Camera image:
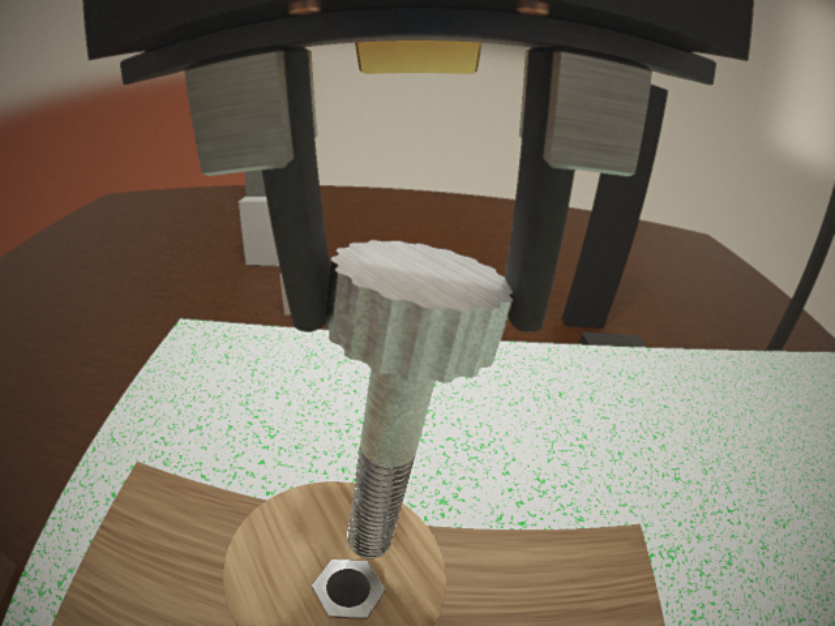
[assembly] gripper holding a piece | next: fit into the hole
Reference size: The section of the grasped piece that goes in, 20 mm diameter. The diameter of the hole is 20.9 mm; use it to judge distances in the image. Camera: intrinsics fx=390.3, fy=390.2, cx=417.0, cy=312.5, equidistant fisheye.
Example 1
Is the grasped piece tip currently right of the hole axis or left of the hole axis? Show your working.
Tip at (368, 541), hole at (348, 587)
Gap along the axis ≈ 20.6 mm
Pushed straight in, it lands at (369, 557)
Its miss has a component of 25.9 px right
Scale that way ≈ 2.07 px/mm
Offset = 25.9 / 2.07 = 12.5 mm
So: right

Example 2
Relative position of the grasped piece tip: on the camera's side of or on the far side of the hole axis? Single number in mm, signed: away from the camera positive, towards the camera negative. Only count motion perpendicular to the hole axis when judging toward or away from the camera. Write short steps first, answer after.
Tip at (368, 541), hole at (348, 587)
Gap along the axis ≈ 20.6 mm
Pushed straight in, it lands at (369, 557)
Its miss has a component of 28.2 px away from the camera
Scale that way ≈ 1.84 px/mm
Offset = 28.2 / 1.84 = 15.3 mm
So: 15.3

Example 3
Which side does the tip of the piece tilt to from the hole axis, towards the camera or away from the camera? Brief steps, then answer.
If it were straight, the piece would be seen about 24° from end-on
It's seen about 31° from end-on
Its back end leans 31 - 24 = 7° away from the camera, so its tip points towards the camera
So: towards

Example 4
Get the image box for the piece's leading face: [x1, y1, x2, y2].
[348, 525, 388, 558]

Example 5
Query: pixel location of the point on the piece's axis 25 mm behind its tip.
(375, 511)

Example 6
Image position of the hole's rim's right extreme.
(370, 585)

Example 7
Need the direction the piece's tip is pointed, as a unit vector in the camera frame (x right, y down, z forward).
[-0.18, 0.89, 0.42]
